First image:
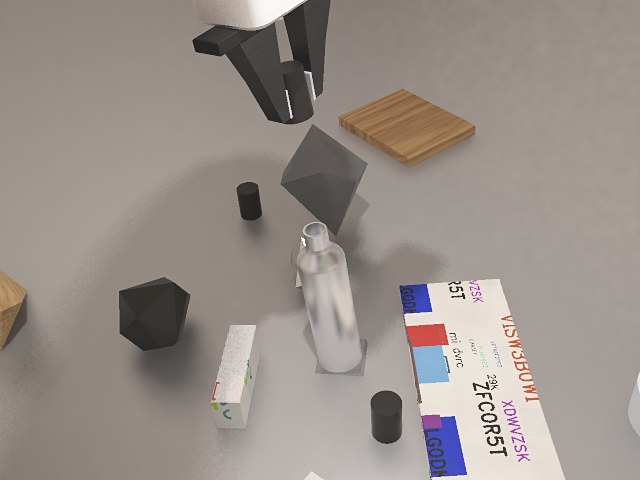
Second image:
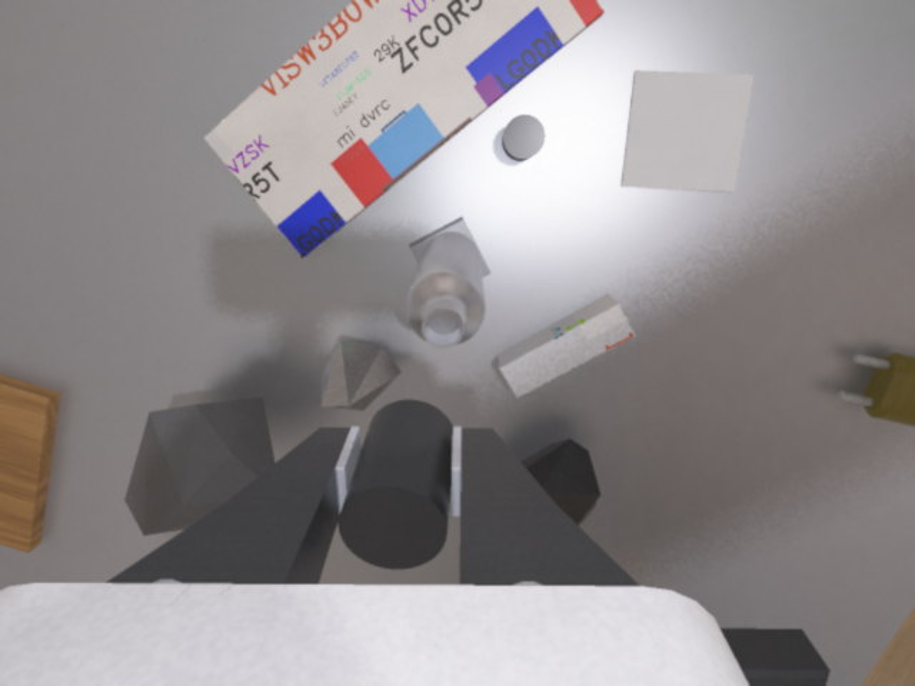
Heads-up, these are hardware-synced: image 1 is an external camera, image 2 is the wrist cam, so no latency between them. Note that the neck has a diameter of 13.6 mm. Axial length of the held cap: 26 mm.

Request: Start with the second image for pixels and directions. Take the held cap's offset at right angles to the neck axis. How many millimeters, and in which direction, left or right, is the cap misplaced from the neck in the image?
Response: 3.8 mm, left
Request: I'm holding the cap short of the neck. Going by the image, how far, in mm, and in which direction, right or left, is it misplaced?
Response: 3.8 mm, left
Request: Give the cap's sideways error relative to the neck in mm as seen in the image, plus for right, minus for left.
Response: -3.8 mm
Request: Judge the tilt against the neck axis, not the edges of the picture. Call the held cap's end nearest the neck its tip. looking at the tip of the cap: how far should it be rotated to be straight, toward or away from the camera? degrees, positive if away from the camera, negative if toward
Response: +6.2°
